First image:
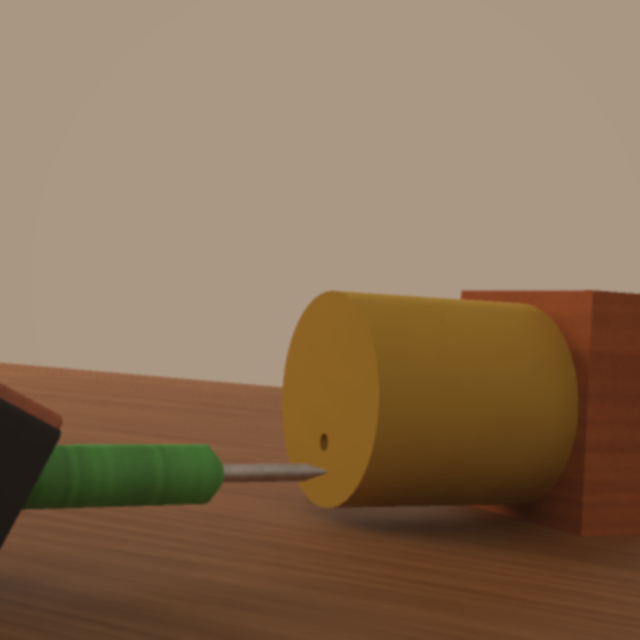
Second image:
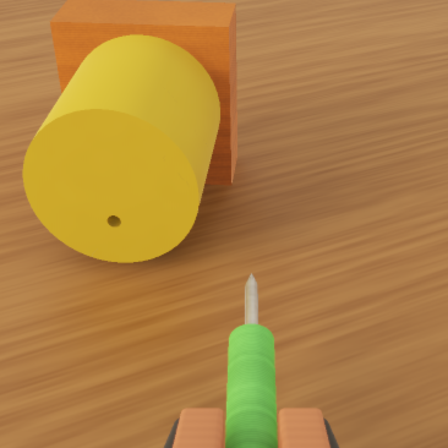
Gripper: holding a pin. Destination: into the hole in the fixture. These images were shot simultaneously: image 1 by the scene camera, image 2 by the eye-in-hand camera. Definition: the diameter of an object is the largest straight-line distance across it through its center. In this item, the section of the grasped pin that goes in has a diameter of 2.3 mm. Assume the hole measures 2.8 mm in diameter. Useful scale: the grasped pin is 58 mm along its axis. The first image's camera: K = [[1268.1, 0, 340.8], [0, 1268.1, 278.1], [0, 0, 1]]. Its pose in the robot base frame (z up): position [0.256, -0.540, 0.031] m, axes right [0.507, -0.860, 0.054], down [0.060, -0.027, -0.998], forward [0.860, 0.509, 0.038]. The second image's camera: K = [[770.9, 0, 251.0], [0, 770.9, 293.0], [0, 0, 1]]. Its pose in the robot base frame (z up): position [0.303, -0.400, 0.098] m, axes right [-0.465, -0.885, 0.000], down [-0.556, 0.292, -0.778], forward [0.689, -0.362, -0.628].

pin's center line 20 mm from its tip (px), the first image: (191, 474)

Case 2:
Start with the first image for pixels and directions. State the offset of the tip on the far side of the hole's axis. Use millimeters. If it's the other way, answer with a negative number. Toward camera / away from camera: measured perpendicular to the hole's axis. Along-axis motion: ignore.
-28
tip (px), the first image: (326, 471)
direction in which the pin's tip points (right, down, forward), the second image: [0.00, -0.63, 0.78]
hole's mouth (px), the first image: (323, 442)
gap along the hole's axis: 14 mm
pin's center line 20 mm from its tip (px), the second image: (251, 348)

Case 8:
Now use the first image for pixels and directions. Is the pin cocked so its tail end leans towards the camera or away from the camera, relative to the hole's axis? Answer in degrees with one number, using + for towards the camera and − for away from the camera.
5
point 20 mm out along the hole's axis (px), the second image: (89, 283)
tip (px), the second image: (251, 274)

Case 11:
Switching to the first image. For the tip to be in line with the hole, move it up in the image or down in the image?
up
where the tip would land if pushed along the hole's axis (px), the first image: (414, 471)
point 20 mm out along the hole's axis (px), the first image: (206, 441)
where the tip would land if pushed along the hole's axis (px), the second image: (257, 232)
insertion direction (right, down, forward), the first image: [0.89, 0.07, 0.45]
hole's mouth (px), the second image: (114, 221)
